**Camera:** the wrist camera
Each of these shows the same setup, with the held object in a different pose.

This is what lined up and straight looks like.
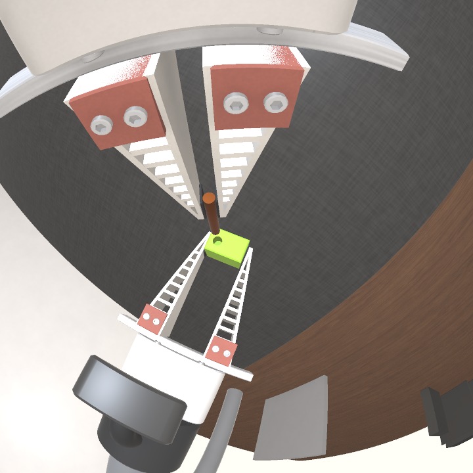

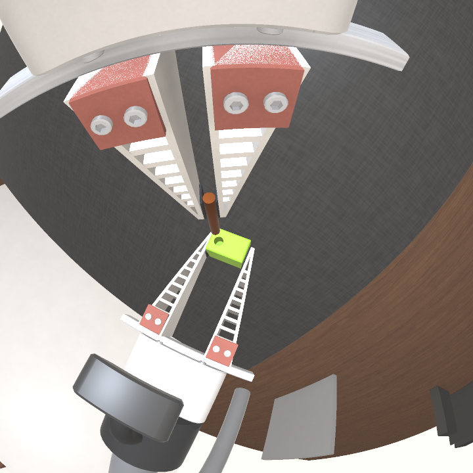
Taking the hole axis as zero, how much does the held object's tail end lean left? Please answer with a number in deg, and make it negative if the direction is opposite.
-2
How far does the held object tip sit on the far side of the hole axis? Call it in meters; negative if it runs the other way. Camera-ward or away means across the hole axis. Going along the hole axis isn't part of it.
+0.0001
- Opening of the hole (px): (218, 241)
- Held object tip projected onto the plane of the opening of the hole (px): (218, 241)
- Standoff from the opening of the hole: 0.0232 m

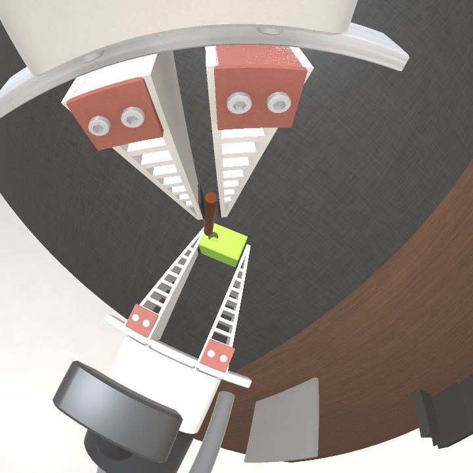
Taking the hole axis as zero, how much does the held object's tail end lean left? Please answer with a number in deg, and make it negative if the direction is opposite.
-5
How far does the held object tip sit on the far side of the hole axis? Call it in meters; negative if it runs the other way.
+0.0005
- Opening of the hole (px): (213, 236)
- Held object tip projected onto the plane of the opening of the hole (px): (209, 236)
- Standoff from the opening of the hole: 0.0103 m

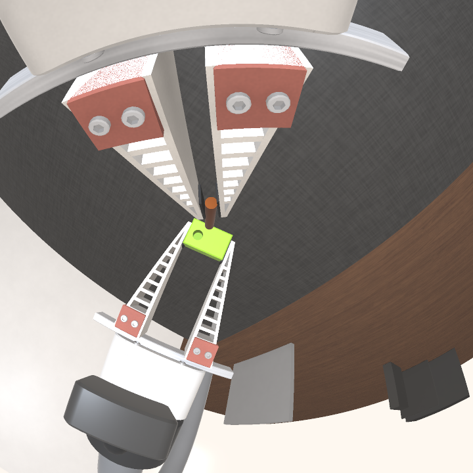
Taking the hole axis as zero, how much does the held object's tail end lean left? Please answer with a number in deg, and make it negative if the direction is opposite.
+1
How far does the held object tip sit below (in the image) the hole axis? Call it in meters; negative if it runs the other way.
-0.0058
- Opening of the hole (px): (197, 234)
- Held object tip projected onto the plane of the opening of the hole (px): (209, 227)
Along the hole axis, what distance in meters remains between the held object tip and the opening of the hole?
Unclear when looking along the axis: about 0.0000 to 0.0090 m. A look from the side would help.

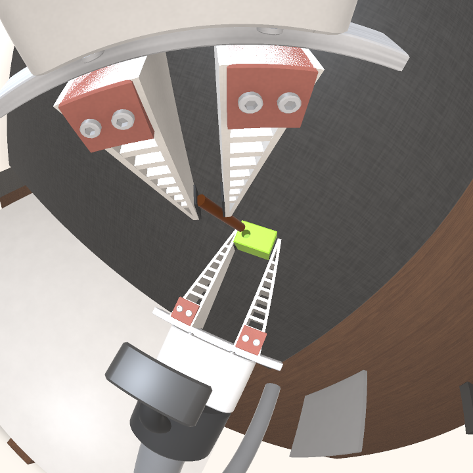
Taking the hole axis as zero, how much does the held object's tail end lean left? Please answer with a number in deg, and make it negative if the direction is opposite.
+17
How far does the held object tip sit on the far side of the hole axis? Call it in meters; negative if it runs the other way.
-0.0053
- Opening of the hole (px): (245, 233)
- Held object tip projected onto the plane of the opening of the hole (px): (246, 240)
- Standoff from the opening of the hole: 0.0303 m

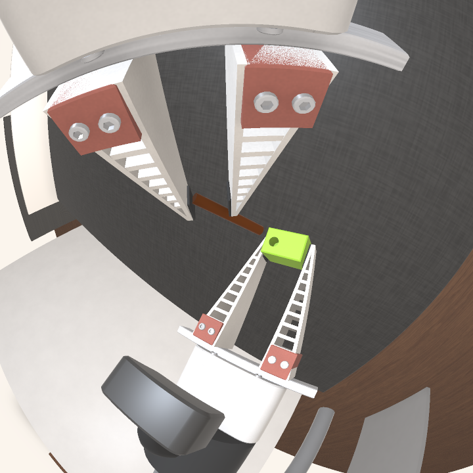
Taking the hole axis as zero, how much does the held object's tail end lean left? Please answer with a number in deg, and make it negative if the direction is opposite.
+27
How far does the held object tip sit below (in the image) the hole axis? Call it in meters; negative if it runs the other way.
+0.0016
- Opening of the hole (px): (273, 241)
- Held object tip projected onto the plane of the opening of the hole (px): (271, 244)
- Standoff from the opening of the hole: 0.0241 m

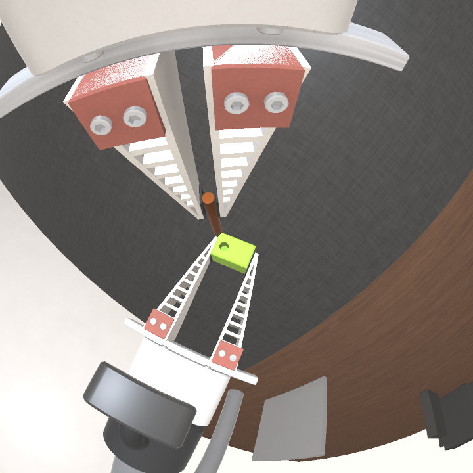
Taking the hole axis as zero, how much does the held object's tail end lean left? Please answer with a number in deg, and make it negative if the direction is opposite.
+2
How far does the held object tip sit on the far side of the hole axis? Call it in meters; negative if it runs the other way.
+0.0042
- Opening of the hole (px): (224, 246)
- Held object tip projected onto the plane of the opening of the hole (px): (219, 241)
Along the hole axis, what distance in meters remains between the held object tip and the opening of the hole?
Unclear from this far: about 0.0100 to 0.0280 m. A closer look would settle it.

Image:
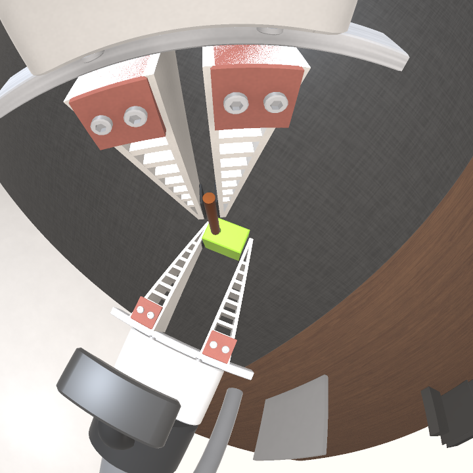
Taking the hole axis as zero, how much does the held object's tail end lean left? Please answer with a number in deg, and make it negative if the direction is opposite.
0
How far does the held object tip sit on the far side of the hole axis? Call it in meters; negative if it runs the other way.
-0.0046
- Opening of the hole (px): (216, 230)
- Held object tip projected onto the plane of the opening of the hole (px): (216, 236)
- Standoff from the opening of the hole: 0.0123 m
